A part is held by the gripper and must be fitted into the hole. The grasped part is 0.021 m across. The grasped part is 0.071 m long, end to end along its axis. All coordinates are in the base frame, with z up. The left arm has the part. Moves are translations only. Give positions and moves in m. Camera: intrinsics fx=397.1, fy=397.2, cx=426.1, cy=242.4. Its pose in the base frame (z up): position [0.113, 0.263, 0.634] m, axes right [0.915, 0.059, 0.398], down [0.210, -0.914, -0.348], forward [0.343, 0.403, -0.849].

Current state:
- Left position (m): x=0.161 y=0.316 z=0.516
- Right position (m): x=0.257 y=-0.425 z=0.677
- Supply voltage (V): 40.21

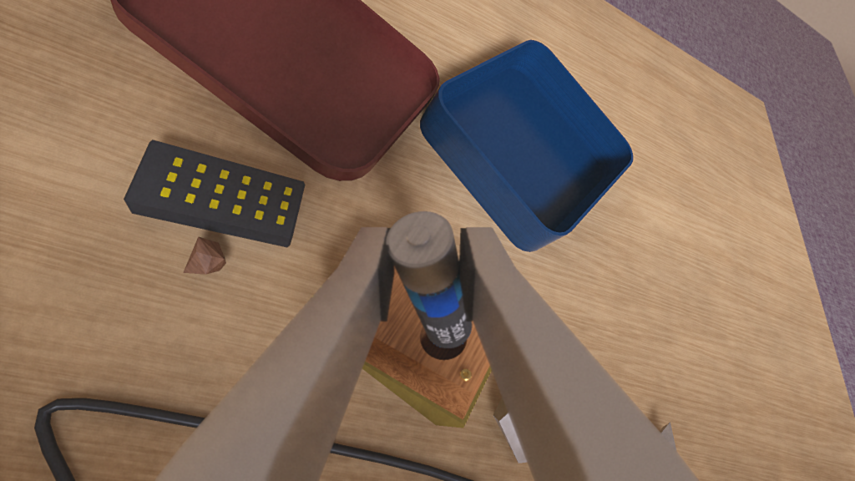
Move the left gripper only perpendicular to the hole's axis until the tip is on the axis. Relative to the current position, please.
x=-0.002 y=0.000 z=-0.001
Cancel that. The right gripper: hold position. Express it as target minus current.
x=0.000 y=0.000 z=0.000
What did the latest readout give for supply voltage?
40.21 V
